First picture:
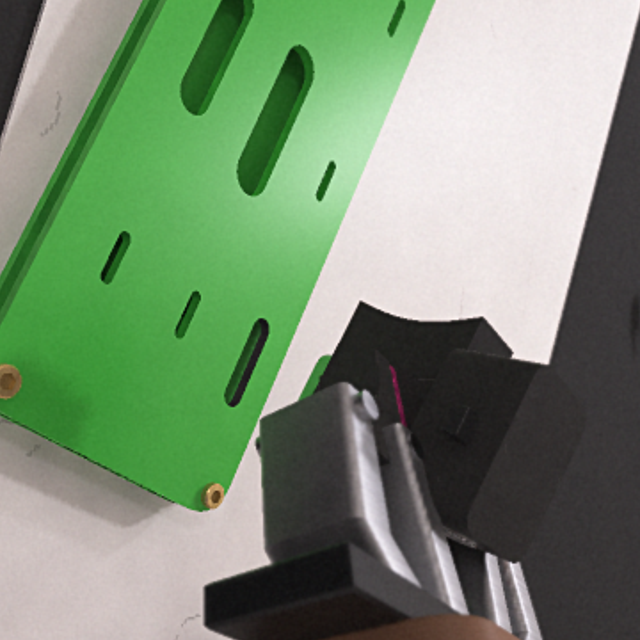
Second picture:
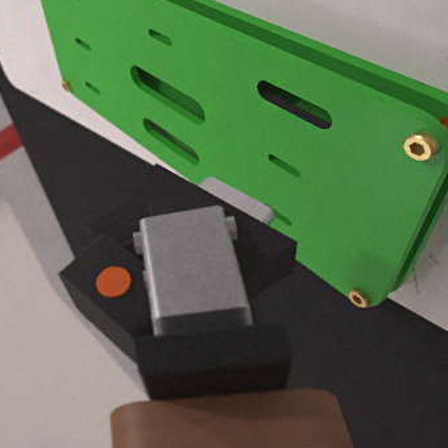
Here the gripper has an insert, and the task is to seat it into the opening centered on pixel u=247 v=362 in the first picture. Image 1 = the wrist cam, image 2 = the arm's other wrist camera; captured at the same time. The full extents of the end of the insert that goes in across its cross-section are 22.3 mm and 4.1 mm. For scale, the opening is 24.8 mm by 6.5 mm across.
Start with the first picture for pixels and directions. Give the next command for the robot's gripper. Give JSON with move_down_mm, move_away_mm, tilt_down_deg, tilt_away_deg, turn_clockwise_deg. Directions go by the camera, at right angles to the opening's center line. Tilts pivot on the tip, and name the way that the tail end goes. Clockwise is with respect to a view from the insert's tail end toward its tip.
{"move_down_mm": -6.6, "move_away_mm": 10.4, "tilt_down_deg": -5, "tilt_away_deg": 5, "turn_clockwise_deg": 1}

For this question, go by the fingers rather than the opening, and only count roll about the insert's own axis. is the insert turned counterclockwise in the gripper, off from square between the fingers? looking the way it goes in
yes

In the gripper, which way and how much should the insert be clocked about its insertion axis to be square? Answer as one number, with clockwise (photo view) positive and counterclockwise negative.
2°

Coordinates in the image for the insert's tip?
(304, 399)

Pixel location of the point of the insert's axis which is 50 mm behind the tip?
(527, 466)

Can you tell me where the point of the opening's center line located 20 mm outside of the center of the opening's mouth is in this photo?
(309, 370)

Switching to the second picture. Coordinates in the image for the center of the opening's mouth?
(292, 104)

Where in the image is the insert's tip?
(240, 196)

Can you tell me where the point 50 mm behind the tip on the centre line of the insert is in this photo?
(104, 322)

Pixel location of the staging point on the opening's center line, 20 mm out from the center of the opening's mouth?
(236, 142)

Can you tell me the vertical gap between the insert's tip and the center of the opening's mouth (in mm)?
28.1 mm

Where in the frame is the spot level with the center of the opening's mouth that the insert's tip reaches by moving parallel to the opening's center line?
(319, 140)

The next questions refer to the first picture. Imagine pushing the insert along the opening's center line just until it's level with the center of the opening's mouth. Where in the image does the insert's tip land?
(214, 384)
